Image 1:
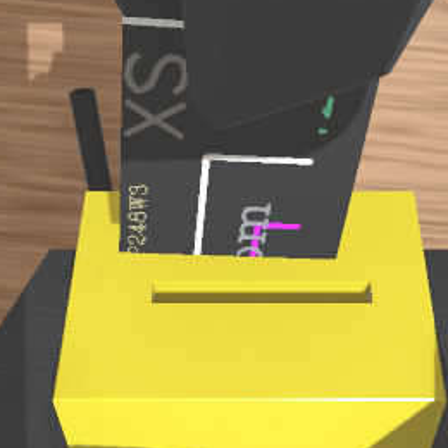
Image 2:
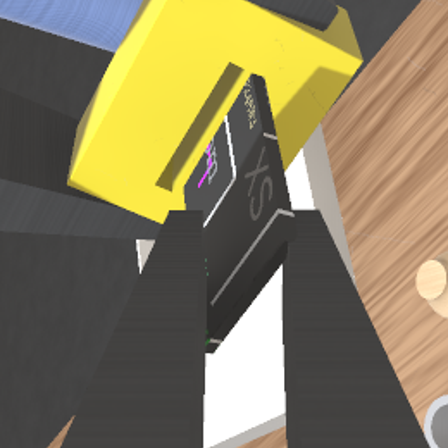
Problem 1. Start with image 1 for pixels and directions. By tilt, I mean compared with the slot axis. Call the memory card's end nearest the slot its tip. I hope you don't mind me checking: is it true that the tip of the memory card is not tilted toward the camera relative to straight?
No

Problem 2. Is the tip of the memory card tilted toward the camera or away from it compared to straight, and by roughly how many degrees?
Toward the camera, 8°

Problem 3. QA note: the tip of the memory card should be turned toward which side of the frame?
Right

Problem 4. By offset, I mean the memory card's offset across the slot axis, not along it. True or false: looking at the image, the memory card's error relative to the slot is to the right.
False

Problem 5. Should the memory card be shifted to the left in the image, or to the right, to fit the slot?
It should be shifted to the right.

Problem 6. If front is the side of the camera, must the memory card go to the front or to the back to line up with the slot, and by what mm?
To the front, 1.8 mm.

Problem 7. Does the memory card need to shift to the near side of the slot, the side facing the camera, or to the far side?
near

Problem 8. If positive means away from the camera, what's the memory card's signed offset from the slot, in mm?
+1.8 mm

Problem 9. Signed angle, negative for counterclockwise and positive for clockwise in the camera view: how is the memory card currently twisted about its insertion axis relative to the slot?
-4°

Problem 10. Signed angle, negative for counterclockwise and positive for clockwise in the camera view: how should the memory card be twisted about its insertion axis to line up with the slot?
4°

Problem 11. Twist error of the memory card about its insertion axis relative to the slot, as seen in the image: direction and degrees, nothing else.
counterclockwise 4°

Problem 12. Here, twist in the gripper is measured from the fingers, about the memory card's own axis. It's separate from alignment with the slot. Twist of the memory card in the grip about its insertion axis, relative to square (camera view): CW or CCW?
CW

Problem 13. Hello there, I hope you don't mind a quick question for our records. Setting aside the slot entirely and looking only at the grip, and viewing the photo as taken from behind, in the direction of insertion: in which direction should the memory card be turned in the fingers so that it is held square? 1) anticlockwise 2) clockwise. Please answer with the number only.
1
